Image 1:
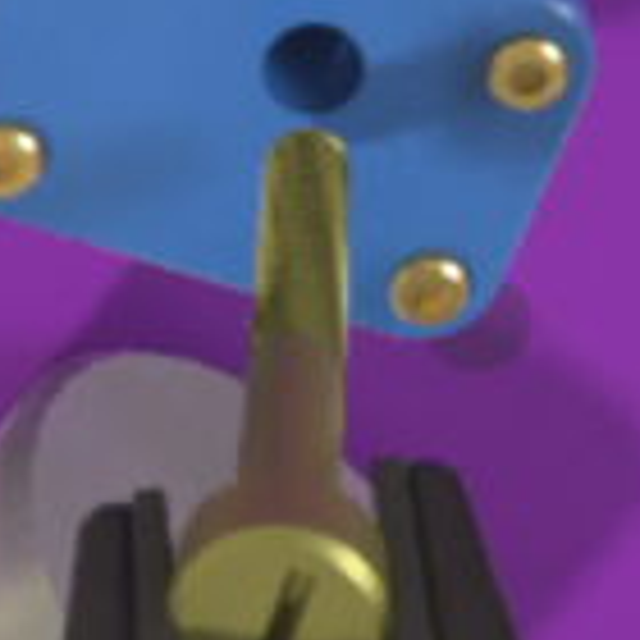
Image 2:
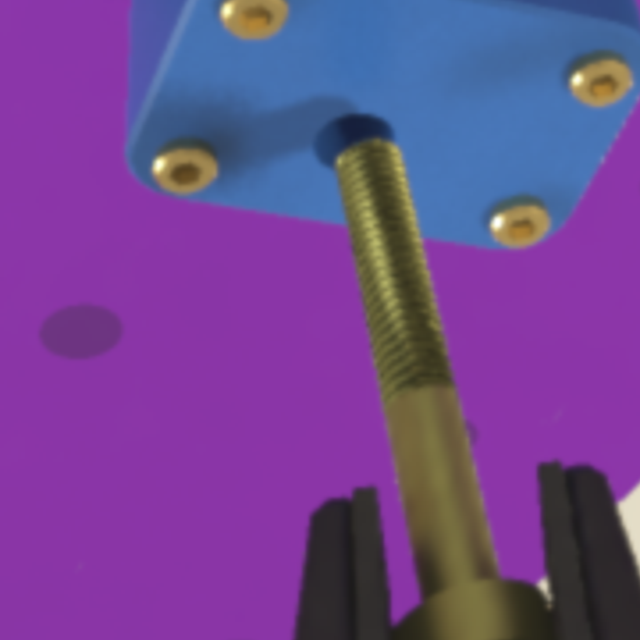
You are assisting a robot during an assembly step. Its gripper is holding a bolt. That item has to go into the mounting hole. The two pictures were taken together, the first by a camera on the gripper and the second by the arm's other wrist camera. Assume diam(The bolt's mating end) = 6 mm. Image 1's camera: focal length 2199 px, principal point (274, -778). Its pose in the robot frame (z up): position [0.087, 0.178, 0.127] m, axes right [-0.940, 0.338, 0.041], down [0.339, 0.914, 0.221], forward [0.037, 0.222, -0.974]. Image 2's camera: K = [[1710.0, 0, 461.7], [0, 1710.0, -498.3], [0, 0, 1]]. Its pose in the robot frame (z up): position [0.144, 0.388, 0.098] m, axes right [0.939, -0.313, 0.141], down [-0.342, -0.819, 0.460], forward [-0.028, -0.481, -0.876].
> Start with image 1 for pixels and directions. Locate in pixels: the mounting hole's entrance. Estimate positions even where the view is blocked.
(313, 69)
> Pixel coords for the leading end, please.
(306, 164)
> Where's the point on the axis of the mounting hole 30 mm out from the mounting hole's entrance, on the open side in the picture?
(343, 376)
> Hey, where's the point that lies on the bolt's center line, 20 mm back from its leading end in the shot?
(295, 350)
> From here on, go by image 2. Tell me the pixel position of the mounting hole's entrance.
(354, 143)
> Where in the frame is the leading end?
(368, 160)
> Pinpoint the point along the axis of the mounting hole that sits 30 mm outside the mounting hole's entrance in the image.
(389, 457)
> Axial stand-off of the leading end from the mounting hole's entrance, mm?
5 mm
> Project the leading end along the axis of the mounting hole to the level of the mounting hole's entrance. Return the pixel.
(362, 112)
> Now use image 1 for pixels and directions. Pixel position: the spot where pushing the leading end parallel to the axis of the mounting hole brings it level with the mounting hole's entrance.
(302, 116)
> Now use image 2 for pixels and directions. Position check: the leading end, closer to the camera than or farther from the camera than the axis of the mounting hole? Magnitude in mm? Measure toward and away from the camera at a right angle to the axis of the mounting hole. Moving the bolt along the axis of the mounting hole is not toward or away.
4 mm closer
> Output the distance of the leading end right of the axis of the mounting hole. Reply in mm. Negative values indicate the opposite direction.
+1
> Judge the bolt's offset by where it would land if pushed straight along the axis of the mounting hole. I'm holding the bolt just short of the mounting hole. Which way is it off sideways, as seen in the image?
Right.
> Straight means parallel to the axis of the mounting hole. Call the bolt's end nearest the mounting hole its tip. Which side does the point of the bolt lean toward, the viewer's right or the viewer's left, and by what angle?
The viewer's left, 5°
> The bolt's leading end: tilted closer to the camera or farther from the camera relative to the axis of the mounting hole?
Closer
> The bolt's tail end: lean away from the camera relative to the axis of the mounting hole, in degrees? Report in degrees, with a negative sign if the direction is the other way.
+5
